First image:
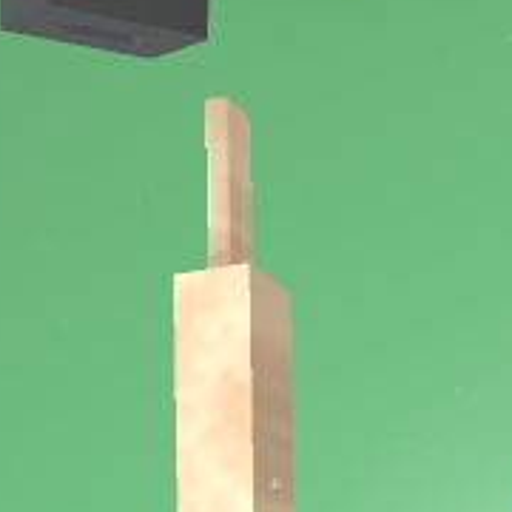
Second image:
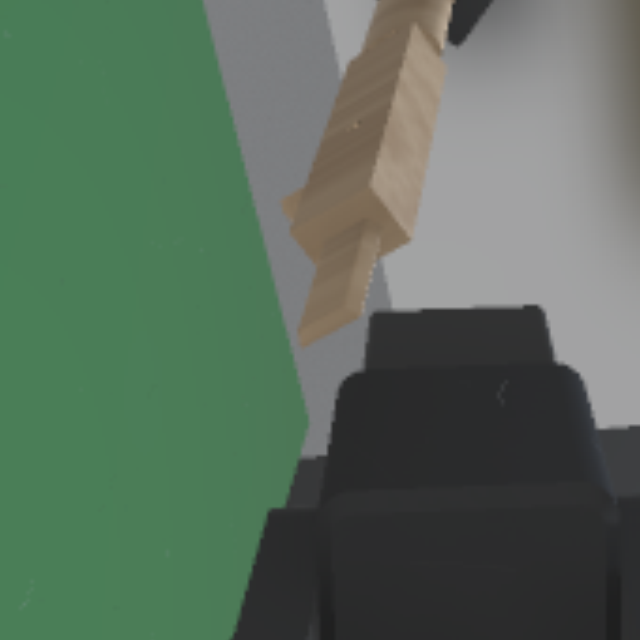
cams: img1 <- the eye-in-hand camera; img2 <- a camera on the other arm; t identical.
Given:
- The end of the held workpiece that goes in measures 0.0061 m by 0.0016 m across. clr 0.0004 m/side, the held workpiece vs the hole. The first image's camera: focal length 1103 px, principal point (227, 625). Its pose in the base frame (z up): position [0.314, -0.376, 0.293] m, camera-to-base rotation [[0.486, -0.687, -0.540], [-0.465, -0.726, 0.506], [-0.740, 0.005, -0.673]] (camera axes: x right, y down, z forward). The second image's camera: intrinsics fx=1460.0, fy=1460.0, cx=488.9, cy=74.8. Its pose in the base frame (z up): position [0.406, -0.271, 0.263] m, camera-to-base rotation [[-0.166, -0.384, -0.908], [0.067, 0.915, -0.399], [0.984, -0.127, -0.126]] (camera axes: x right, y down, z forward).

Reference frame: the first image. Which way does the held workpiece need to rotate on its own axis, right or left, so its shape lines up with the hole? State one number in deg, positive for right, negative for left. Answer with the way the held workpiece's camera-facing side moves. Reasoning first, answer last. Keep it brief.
Across its leading end, its midline runs from (221, 113) to (239, 109)
Matched to the hole, that would run from (224, 115) to (236, 107)
So it's rolled about 32° right
So: -32

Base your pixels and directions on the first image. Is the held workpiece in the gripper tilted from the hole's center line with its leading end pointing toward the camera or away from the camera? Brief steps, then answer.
If it were straight, the held workpiece would be seen about 80° from end-on
It's seen about 65° from end-on
Its tail end leans 80 - 65 = 15° toward the camera, so its leading end points away from the camera
So: away

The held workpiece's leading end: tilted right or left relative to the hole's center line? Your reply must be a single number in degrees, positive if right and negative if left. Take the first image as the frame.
-2

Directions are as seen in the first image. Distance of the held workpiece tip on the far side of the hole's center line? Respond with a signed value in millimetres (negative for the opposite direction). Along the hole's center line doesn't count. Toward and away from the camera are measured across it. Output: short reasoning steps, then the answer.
The first image: leading end at (230, 111), hole at (104, 34)
The second image: leading end at (325, 326), hole at (458, 364)
Let g be the gap along the axis, d the offset away from the first image's camera, and s the offset to the right in the first image
s ≈ 10.1 mm
In the first image it looks 4.9 mm out along the axis: 0.97 g + 0.22 d - 0.01 s = 4.9
In the second image it looks 3.6 mm out along the axis: 0.36 g - 0.79 d + 0.49 s = 3.6
Solving: g = 4.3 mm, d = 3.7 mm
So: 3.7

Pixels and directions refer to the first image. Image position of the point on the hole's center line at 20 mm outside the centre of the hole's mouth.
(101, 305)

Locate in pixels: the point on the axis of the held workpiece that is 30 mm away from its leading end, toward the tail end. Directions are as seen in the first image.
(237, 480)

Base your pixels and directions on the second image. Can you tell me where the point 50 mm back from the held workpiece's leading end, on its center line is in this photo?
(395, 72)

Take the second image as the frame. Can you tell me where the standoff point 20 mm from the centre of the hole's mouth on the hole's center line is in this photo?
(454, 284)

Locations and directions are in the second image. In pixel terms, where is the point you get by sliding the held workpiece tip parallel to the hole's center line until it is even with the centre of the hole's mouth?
(321, 345)

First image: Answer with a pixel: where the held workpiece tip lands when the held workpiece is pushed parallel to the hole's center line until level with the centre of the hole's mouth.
(232, 53)

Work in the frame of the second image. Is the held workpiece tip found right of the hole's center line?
no

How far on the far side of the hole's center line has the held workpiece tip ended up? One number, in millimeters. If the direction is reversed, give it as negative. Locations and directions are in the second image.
-0.8

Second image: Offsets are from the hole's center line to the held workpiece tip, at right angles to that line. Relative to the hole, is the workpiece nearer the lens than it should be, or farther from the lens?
Nearer
